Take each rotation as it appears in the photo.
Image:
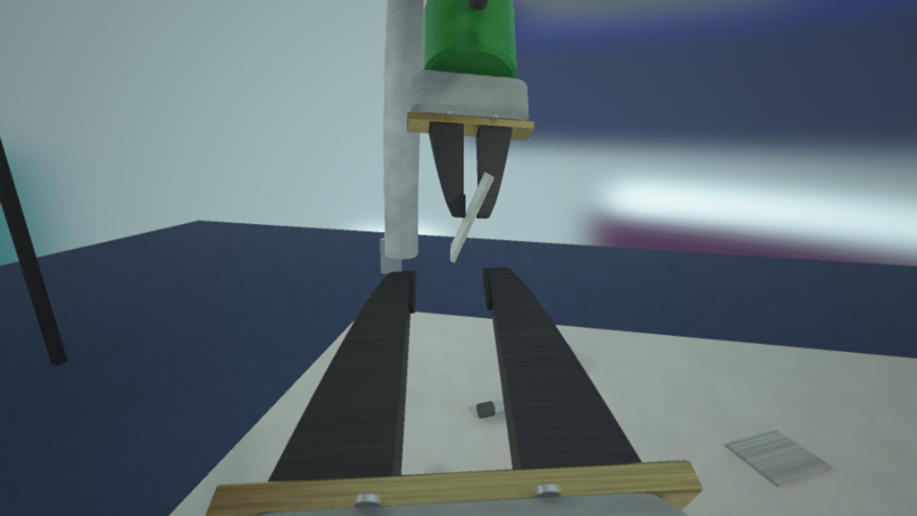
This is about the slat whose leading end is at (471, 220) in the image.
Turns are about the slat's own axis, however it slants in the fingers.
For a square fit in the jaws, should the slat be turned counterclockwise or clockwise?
counterclockwise
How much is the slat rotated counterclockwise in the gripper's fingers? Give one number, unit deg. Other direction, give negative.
-20.8
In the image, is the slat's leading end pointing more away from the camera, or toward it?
toward
